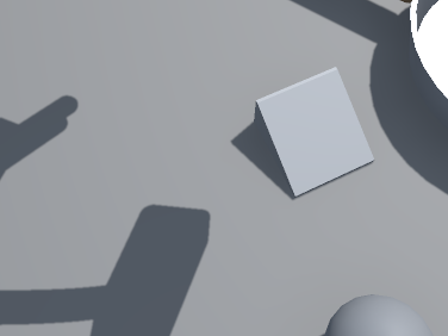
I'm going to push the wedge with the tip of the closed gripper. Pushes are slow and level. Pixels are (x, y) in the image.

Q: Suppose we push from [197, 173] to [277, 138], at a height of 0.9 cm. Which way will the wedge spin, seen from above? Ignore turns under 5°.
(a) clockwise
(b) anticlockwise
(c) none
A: c
